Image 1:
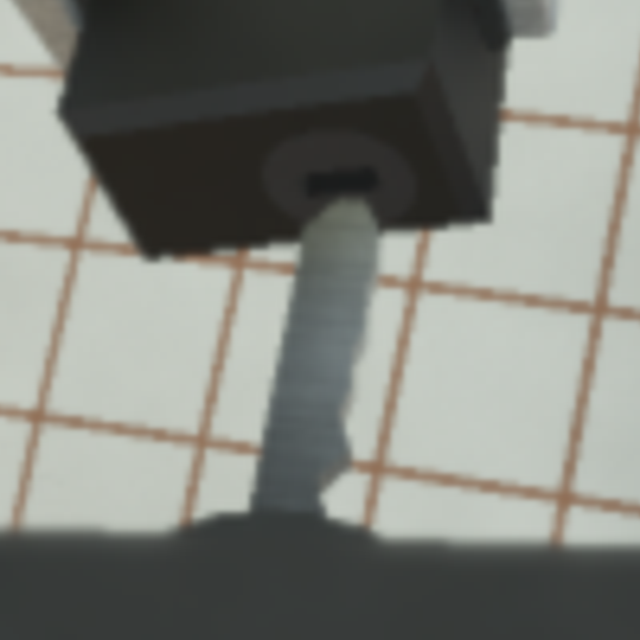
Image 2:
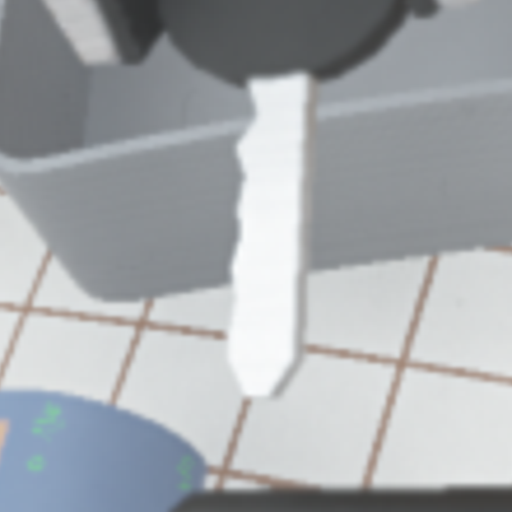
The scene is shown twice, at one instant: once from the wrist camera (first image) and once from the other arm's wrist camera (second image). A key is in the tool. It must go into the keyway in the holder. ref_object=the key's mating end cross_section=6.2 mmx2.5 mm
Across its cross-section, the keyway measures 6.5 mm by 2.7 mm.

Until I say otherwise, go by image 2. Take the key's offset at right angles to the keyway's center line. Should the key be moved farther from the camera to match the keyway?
Yes
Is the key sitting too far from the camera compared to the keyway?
No
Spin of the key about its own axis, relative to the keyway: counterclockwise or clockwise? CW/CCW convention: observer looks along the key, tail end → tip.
clockwise
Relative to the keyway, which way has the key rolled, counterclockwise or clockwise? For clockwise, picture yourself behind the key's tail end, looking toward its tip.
clockwise
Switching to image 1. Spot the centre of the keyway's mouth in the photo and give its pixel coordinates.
[339, 181]
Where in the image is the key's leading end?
[352, 211]
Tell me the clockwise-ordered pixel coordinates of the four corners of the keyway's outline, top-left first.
[295, 175], [373, 166], [383, 188], [305, 197]
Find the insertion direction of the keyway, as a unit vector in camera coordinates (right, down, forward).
[0.05, -0.87, 0.49]
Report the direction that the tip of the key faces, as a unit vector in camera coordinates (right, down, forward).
[0.08, -0.87, 0.48]
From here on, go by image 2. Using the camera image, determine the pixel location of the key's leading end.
[264, 396]
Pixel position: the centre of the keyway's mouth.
[317, 487]
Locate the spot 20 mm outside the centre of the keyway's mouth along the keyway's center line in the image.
[318, 257]
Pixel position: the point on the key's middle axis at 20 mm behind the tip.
[274, 161]
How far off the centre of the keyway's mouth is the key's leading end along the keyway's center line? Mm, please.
8 mm
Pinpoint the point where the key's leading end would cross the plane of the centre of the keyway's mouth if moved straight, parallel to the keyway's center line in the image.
[264, 488]
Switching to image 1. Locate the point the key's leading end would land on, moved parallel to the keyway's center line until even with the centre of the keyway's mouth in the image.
[364, 135]
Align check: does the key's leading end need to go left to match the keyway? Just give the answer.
yes
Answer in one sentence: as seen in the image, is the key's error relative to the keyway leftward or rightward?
Its error is rightward.
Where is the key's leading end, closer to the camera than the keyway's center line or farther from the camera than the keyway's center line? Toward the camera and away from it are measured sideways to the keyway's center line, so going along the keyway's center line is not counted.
closer
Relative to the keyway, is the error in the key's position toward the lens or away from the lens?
Toward the lens
